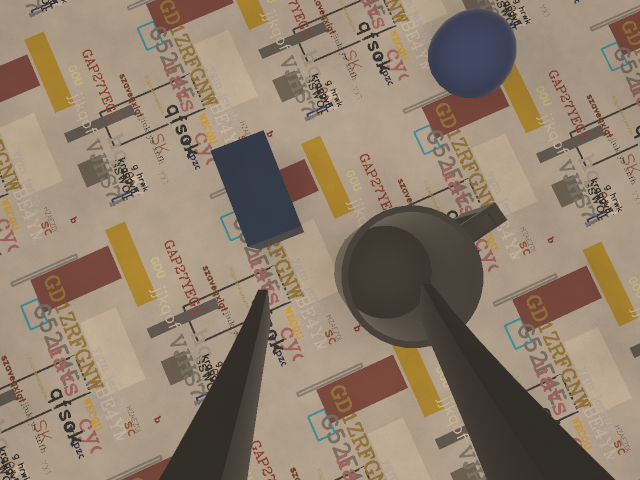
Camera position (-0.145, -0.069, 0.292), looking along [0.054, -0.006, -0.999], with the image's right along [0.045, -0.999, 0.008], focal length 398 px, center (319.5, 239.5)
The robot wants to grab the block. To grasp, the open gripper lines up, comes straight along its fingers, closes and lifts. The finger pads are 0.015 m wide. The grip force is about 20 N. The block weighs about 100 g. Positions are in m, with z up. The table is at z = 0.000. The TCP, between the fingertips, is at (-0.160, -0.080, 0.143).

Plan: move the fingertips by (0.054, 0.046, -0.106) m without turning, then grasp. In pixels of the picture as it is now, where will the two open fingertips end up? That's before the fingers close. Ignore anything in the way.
(221, 199) and (308, 196)

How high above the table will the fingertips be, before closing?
0.037 m

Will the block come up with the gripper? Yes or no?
Yes
